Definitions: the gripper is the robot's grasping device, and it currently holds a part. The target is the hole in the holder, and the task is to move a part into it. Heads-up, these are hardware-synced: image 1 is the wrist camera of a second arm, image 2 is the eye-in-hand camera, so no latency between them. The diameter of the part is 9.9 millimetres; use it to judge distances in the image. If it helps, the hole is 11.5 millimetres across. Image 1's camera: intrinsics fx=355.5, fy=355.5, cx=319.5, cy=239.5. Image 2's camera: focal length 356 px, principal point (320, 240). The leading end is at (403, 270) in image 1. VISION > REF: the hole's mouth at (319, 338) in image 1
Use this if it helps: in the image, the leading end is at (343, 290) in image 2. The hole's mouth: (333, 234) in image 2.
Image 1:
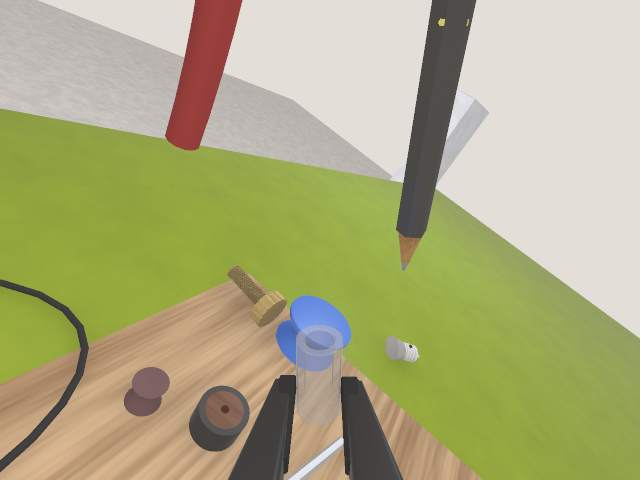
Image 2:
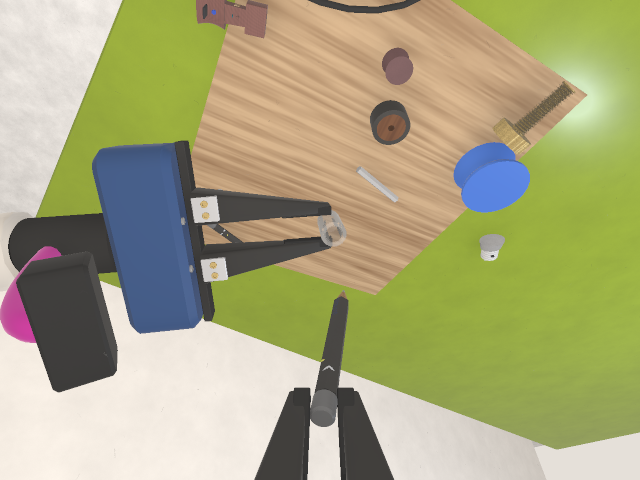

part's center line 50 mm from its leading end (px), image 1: (429, 130)
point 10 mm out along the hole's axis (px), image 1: (320, 316)
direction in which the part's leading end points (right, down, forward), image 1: [-0.01, 0.81, 0.58]
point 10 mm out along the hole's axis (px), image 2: (335, 239)
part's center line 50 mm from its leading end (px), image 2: (336, 334)
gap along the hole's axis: 29.2 mm
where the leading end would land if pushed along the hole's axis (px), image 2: (338, 272)
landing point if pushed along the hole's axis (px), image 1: (395, 336)
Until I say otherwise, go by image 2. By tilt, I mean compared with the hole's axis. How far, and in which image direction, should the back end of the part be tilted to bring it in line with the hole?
12° to the right
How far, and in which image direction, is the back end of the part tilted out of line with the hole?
12° to the left
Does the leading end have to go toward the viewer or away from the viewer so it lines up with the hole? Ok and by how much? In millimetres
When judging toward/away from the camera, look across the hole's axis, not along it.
toward, 28.7 mm
